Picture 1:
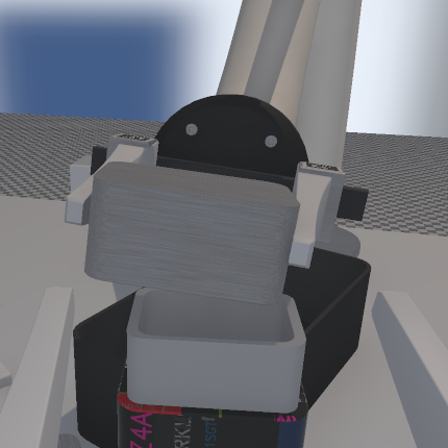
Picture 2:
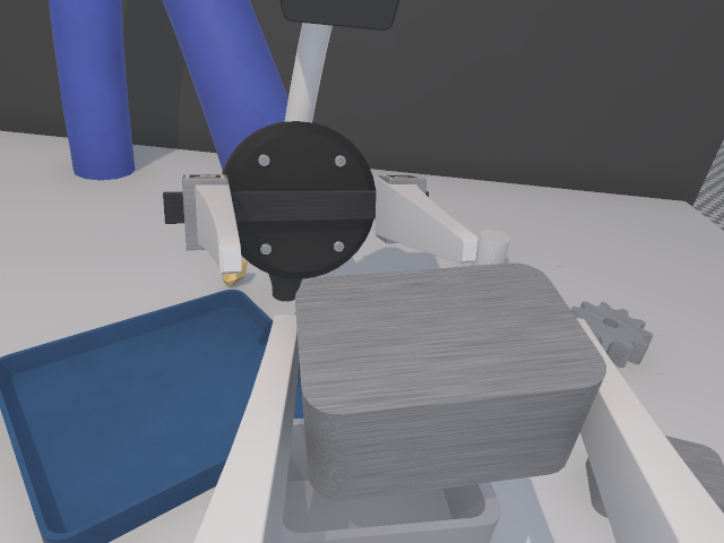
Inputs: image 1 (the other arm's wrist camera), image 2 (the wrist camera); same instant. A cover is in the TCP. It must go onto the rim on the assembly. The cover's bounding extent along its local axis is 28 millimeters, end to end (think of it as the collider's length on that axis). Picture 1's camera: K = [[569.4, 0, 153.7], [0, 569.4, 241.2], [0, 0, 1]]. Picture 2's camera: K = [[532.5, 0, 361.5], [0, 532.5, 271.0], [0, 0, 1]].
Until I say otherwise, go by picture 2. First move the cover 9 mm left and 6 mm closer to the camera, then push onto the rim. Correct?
No. Swing the cover's back end 3° right and 8° farther from the camera, pivoting on its lower end. Then make that move, and slide it straight on.
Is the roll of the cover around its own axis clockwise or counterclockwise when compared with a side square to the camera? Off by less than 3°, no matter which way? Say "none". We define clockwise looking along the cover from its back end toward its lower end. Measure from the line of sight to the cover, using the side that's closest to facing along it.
Counterclockwise
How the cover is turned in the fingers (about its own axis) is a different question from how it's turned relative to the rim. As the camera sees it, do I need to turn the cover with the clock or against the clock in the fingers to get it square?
with
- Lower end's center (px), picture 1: (183, 271)
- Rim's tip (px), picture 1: (214, 313)
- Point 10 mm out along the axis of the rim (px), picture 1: (216, 285)
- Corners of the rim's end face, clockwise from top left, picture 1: (137, 286), (292, 293), (308, 347), (124, 337)
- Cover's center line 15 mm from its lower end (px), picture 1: (190, 224)
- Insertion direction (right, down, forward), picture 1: [-0.01, 0.93, 0.37]
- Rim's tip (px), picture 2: (377, 468)
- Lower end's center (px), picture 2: (427, 414)
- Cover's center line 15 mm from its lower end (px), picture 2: (433, 370)
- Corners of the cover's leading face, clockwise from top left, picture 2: (300, 366), (514, 345), (579, 471), (310, 506)
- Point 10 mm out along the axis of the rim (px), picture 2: (382, 439)
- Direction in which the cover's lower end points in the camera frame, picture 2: [-0.02, 0.79, 0.61]
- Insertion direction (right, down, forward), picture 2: [-0.11, 0.85, 0.51]
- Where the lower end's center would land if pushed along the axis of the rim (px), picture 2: (416, 458)
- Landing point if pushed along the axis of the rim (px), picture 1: (182, 315)
